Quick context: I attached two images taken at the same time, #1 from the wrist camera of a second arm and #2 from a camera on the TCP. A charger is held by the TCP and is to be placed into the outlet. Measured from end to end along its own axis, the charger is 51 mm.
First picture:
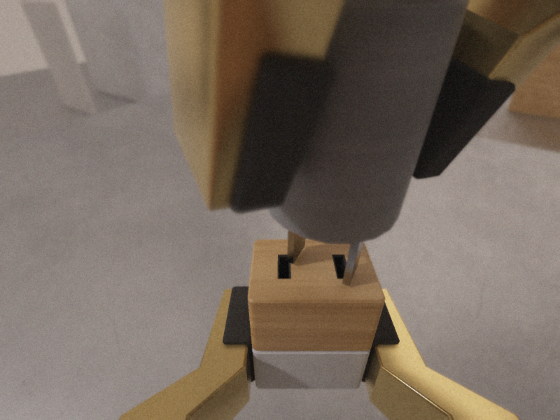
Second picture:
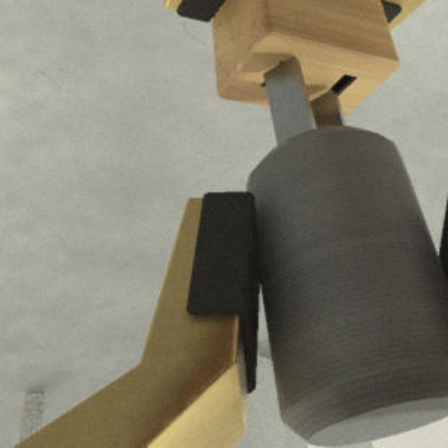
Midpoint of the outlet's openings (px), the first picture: (312, 266)
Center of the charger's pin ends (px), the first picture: (322, 264)
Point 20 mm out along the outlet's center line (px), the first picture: (319, 187)
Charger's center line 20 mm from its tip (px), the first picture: (332, 190)
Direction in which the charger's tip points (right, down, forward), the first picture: [0.00, 0.78, 0.62]
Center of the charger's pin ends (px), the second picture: (300, 81)
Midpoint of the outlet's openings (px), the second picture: (309, 81)
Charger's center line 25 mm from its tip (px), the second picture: (335, 216)
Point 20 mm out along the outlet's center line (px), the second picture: (330, 189)
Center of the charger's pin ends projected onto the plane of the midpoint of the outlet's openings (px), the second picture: (300, 78)
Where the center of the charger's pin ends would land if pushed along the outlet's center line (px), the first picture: (321, 266)

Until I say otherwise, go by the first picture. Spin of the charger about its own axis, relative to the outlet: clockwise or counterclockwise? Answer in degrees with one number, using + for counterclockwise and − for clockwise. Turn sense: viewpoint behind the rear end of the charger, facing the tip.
-27.8

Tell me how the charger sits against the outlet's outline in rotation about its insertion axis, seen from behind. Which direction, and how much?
Clockwise, 27.8 degrees

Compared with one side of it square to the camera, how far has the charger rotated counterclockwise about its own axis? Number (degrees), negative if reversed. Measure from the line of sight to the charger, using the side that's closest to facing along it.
-15.7

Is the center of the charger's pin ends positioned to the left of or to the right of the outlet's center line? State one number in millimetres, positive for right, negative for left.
2.1

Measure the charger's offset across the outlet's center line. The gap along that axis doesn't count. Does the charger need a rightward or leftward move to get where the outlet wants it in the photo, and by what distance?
Leftward, 2.1 mm

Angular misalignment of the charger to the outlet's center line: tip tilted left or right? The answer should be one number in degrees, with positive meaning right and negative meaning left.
-0.9

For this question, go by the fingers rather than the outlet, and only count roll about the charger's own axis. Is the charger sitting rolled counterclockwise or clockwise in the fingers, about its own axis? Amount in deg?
32.2° counterclockwise

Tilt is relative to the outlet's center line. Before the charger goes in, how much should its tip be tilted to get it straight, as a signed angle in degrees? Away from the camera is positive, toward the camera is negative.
-5.1°

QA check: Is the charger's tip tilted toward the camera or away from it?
The tip is tilted 5.1° away from the camera.

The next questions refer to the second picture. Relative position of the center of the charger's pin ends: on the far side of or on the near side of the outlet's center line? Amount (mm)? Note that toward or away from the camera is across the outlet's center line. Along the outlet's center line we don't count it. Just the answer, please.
1.4 mm to the near side

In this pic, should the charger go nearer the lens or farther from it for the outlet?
Farther

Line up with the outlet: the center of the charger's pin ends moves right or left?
Right

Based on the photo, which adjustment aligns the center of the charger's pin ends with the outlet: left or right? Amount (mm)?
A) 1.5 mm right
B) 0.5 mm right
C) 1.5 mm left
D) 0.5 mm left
A
